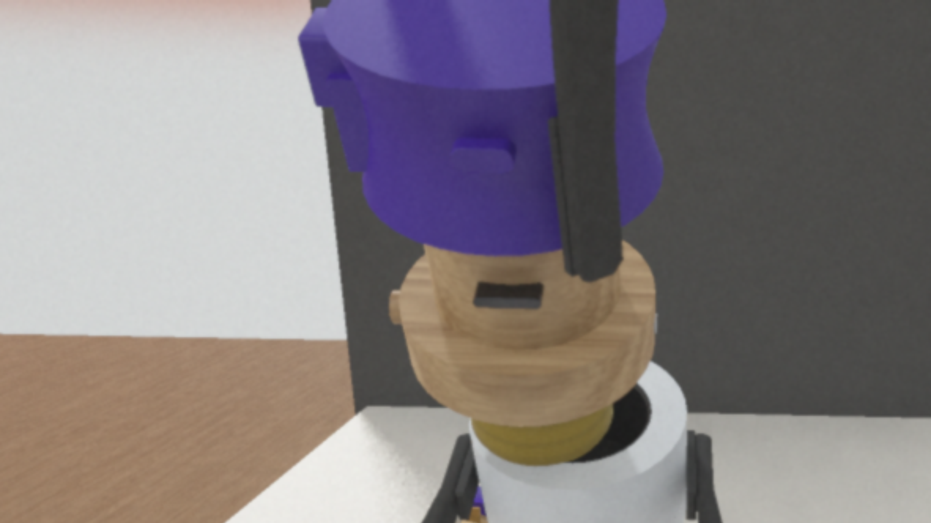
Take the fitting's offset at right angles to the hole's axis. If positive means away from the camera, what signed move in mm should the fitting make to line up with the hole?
+3.1 mm
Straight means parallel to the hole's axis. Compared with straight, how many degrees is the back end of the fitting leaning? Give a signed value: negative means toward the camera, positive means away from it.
-4°
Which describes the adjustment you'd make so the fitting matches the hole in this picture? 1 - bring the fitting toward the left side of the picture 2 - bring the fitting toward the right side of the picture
2
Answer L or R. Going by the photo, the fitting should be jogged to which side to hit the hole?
R
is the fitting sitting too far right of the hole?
no
